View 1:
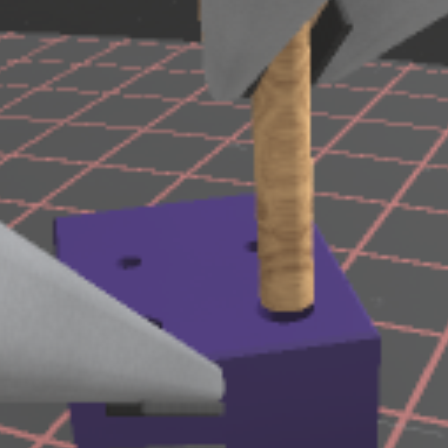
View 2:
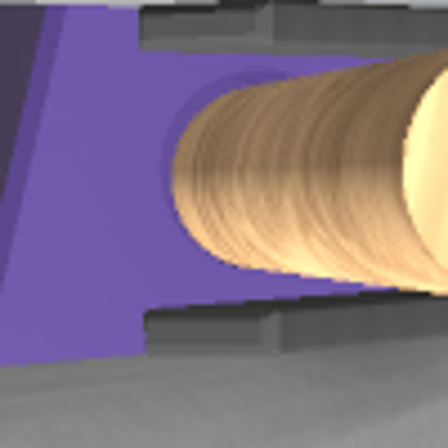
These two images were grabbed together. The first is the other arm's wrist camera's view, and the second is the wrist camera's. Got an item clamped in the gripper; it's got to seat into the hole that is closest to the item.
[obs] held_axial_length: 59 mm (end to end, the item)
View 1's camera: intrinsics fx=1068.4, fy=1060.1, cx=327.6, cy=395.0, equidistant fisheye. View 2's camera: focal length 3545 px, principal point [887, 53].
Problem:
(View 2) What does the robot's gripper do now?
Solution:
It's lined up and straight, so guide it straight in.
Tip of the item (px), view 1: [287, 298]
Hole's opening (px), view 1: [284, 308]
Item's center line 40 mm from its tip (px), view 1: [280, 72]
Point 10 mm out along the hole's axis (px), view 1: [283, 256]
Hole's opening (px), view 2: [260, 169]
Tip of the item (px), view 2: [264, 176]
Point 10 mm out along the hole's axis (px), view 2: [293, 169]
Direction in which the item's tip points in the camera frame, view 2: [-0.32, 0.04, 0.95]
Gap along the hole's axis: 1.8 mm
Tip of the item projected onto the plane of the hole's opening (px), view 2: [258, 176]
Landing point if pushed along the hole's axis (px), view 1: [287, 308]
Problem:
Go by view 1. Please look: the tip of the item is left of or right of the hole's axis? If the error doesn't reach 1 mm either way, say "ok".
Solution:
ok
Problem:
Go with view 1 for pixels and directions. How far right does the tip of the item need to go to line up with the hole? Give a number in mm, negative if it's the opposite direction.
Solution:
-0.4
